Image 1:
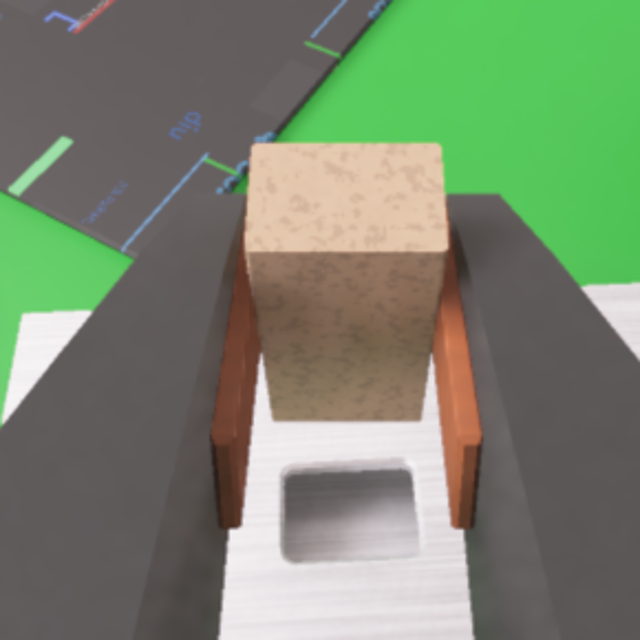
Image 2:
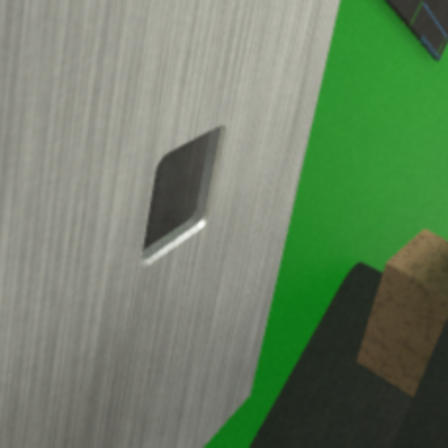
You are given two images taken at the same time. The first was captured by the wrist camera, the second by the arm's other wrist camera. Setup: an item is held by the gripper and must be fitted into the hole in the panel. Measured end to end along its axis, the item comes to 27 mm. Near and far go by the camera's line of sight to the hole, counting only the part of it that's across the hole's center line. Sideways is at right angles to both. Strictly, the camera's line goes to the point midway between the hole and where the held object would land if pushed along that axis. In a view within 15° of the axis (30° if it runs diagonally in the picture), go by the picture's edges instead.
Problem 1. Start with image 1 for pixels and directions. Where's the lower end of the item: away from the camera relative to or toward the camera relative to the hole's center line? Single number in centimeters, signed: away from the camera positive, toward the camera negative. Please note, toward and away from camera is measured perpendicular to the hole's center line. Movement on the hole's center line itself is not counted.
0.00

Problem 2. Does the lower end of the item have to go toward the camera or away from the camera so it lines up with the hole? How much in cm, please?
0.00 cm

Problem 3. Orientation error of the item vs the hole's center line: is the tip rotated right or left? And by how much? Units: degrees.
0°

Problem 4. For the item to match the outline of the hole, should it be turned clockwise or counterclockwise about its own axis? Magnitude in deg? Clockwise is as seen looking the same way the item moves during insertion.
counterclockwise, 3°

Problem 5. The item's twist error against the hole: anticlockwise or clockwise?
The twist error is clockwise.

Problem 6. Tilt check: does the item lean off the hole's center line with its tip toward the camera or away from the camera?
away

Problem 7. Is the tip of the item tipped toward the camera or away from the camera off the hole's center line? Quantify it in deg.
away, 5°
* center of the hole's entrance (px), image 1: (350, 509)
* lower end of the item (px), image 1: (346, 375)
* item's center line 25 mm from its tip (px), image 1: (346, 214)
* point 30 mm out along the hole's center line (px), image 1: (351, 362)
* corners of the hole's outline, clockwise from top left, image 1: (283, 467), (412, 460), (422, 553), (284, 561)
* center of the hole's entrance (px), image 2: (185, 193)
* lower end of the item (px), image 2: (392, 292)
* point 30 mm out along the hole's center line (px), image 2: (407, 304)
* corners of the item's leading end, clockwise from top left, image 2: (386, 262), (425, 227), (397, 319), (356, 363)
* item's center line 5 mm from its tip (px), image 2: (430, 315)
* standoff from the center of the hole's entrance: 2.79 cm
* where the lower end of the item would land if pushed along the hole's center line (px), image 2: (186, 190)
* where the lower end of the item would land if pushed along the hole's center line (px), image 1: (346, 509)

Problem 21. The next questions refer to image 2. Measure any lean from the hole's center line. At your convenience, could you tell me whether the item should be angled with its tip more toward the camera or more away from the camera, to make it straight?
Toward
